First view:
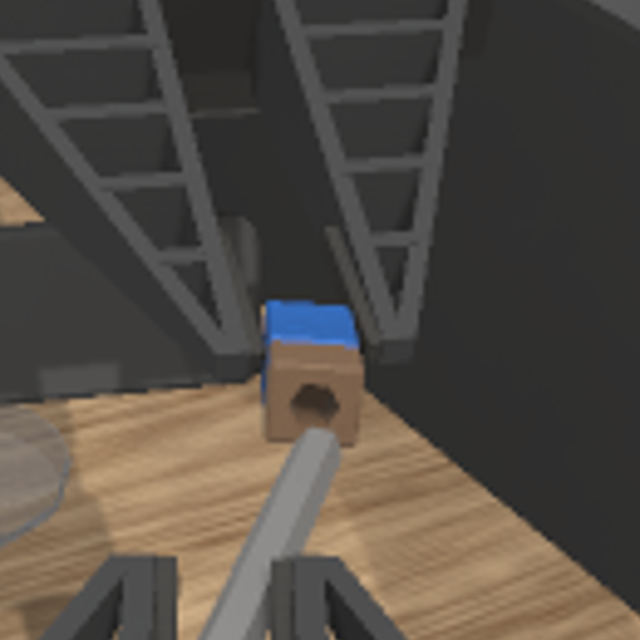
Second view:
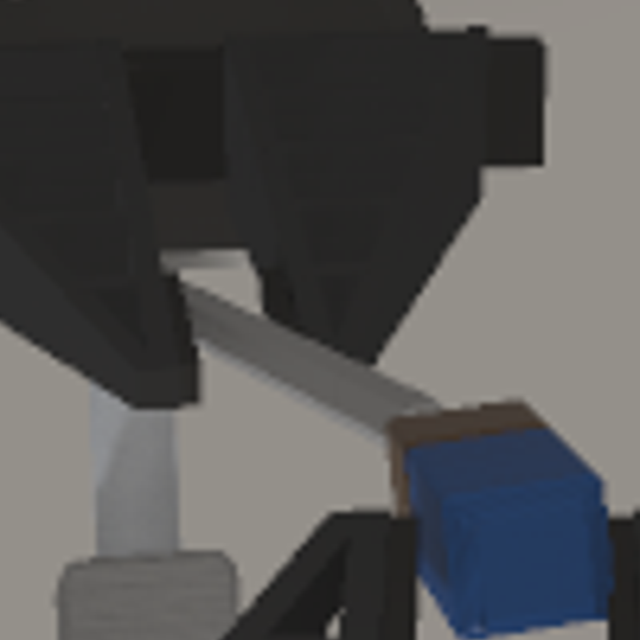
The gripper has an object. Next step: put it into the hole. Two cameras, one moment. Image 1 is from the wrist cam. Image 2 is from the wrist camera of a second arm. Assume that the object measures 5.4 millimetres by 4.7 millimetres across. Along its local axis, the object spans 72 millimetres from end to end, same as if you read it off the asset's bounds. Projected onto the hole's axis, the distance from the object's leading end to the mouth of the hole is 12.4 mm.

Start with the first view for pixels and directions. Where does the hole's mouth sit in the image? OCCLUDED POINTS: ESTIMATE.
(314, 406)
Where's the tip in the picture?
(318, 448)
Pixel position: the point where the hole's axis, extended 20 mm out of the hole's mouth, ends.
(324, 477)
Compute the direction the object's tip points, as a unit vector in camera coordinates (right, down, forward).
[0.21, -0.35, 0.91]
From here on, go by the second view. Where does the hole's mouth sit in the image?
(461, 472)
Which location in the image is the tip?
(428, 433)
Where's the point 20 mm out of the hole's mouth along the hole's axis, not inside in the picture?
(413, 411)
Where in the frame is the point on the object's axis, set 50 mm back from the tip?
(224, 330)
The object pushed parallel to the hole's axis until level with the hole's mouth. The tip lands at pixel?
(459, 472)
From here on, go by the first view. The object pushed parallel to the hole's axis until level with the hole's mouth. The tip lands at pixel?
(312, 406)
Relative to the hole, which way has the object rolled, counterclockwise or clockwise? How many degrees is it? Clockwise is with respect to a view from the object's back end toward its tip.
clockwise, 5°
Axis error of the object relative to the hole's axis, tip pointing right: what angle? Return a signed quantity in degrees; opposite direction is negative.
12
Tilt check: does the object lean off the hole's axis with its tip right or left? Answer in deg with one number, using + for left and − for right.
-12
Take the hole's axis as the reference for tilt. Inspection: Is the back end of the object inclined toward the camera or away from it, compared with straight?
The back end is inclined 3° toward the camera.
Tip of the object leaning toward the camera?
No
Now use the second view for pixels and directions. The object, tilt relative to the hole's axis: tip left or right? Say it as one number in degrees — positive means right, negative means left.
13
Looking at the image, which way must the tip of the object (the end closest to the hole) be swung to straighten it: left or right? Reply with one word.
left
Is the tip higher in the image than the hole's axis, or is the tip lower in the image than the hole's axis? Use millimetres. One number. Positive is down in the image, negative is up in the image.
0.0
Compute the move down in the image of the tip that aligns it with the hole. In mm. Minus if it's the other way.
0.0
